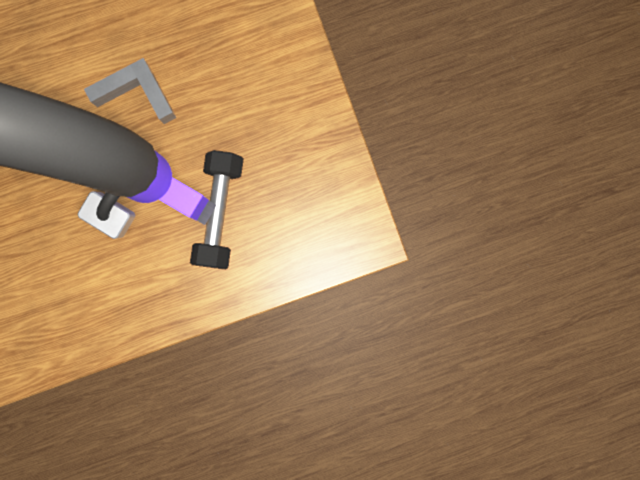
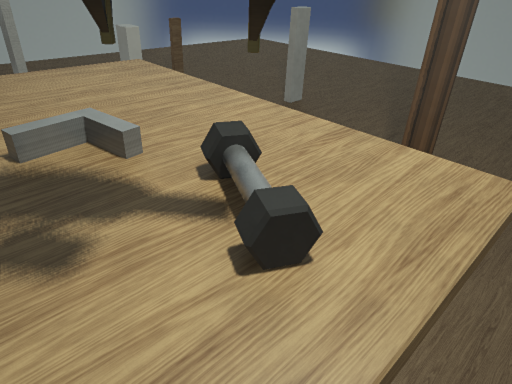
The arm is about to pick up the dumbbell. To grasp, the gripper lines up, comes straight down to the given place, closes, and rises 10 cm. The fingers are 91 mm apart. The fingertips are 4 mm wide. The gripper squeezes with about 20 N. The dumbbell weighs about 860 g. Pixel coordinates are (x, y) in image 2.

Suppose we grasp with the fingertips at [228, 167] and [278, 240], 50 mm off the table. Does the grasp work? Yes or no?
No
